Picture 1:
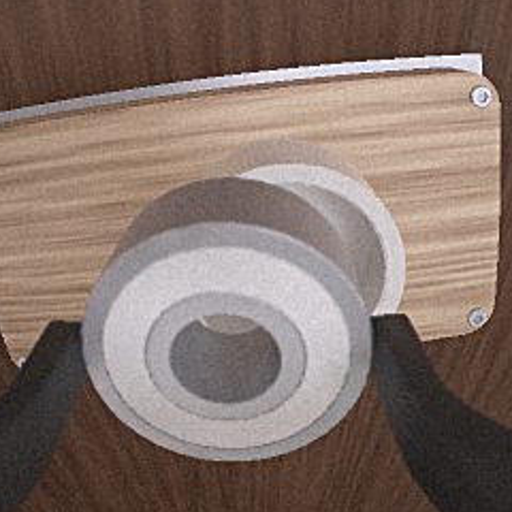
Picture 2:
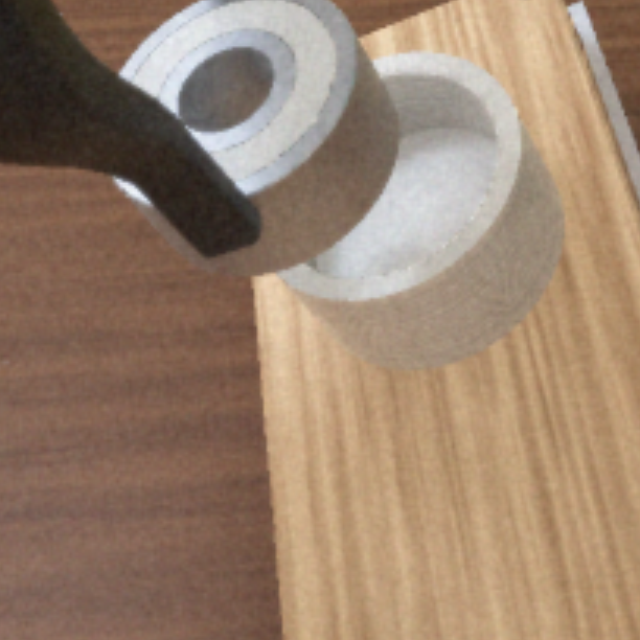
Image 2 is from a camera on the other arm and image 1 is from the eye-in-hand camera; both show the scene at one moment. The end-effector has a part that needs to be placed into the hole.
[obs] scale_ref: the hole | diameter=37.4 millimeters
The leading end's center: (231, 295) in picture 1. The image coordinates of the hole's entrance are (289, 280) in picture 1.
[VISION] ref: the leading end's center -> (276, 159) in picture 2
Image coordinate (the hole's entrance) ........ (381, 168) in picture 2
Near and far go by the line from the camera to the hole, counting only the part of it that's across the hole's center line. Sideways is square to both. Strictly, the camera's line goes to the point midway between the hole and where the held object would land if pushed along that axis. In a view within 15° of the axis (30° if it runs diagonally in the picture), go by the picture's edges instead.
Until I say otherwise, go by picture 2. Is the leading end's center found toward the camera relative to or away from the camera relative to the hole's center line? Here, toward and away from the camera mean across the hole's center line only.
toward

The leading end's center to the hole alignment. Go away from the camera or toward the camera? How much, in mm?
away, 5.3 mm

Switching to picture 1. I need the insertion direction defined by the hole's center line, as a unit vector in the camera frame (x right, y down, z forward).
[-0.01, -0.32, 0.95]

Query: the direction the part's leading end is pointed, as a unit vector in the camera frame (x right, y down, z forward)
[0.01, -0.36, 0.93]

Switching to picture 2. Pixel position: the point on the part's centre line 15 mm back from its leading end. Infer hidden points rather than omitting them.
(230, 96)

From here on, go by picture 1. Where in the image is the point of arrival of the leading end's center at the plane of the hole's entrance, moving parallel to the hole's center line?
(235, 243)

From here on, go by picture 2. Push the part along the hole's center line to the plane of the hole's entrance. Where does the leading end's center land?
(336, 235)

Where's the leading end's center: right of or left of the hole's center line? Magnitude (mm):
left, 11.5 mm

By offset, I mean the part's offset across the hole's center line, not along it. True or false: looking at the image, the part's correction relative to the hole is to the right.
True

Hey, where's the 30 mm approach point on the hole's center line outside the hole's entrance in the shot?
(298, 48)

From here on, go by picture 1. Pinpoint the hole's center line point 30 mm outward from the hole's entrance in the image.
(302, 373)

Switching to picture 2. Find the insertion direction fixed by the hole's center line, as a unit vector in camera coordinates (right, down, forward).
[0.37, 0.63, 0.69]

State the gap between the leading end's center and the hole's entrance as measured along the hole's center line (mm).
20.6 mm

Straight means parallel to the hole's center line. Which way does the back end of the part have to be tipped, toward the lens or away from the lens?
Away from the lens

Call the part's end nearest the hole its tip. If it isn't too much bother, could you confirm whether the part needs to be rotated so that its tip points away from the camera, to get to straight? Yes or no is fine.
No

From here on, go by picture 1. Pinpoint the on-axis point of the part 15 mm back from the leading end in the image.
(225, 354)
